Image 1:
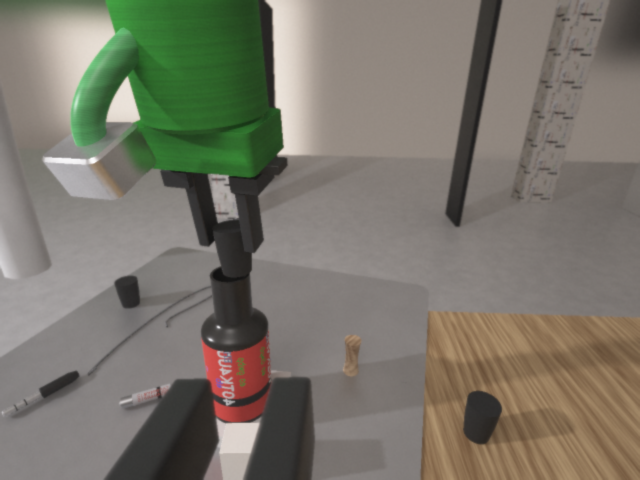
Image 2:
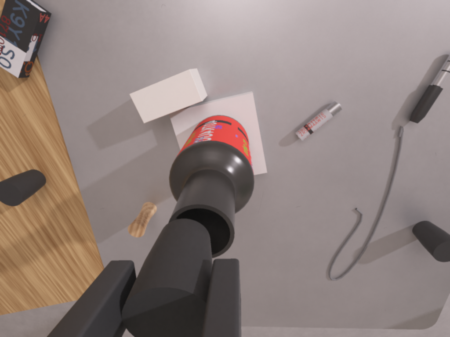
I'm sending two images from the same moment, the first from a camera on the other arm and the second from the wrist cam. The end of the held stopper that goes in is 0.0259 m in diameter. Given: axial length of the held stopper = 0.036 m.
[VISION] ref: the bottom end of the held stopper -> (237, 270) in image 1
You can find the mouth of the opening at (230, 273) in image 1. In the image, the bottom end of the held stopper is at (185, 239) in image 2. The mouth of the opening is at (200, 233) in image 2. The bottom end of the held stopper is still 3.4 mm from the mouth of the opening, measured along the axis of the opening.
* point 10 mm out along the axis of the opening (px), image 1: (228, 261)
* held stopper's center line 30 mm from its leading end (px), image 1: (232, 234)
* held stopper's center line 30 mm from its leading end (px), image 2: (172, 301)
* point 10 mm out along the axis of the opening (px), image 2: (197, 248)
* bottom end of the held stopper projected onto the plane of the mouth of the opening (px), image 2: (186, 234)
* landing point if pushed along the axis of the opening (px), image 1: (237, 274)
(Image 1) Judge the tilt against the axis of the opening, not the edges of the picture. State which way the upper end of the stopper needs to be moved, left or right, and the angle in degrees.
Right, 2 degrees
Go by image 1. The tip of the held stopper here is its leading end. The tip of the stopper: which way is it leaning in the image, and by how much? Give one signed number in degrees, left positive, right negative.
-2°
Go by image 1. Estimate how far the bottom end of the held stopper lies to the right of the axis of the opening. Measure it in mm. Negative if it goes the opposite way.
6
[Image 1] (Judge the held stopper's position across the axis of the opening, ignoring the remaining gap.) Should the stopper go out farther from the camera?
Yes
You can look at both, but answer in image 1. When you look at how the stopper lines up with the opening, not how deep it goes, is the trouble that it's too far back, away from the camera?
No
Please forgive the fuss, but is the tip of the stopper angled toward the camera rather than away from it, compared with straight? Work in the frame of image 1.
Yes
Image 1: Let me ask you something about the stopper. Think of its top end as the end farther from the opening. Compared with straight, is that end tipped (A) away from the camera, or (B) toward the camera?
A
